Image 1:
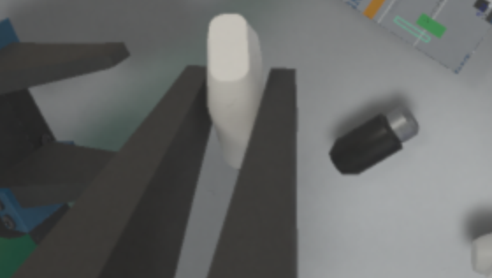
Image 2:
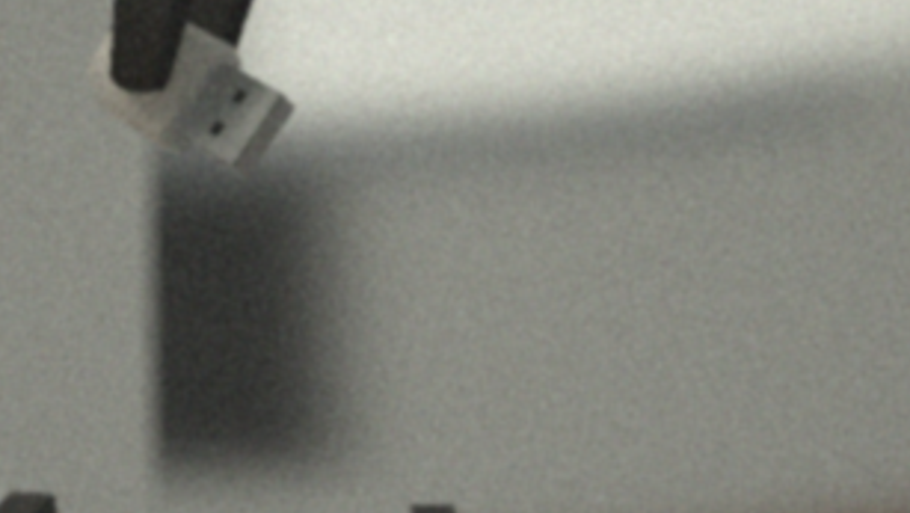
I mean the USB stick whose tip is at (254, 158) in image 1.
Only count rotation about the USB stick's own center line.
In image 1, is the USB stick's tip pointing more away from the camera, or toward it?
Away

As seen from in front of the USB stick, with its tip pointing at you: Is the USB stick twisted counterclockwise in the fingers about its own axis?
No

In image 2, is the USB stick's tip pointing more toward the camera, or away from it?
Toward

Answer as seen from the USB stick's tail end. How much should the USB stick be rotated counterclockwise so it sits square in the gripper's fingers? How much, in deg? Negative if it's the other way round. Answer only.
-9

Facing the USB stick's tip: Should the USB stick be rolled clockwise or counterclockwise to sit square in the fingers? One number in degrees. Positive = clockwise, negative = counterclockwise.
-9
